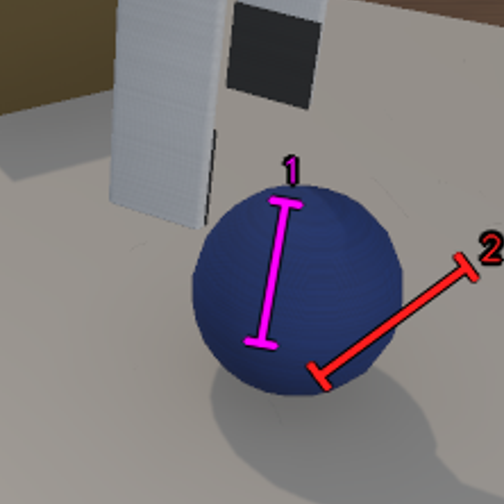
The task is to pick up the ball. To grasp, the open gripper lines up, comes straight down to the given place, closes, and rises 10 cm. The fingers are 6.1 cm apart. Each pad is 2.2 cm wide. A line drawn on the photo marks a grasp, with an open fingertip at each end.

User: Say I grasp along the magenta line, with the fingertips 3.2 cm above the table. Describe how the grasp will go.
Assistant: It's held firmly, and lifts cleanly.
